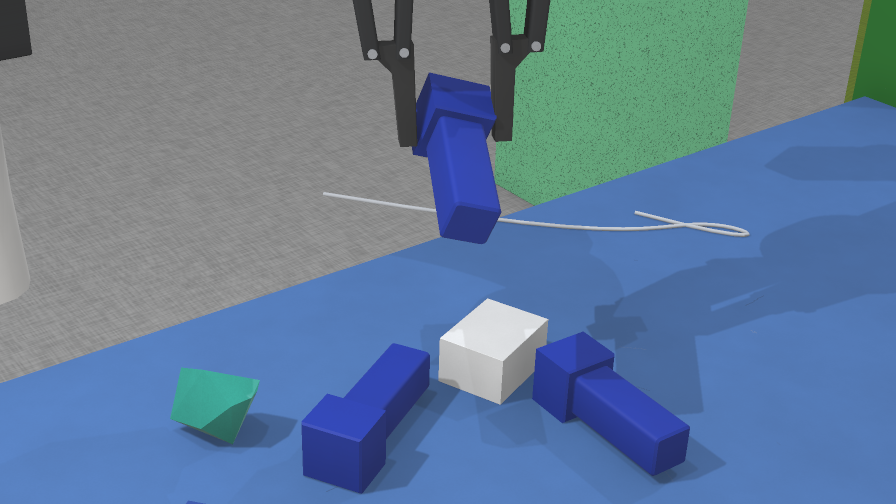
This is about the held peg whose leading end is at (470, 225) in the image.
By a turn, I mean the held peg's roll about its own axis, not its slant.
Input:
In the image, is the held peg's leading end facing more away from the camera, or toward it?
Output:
toward

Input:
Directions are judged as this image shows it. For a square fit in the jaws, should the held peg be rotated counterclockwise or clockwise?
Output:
counterclockwise
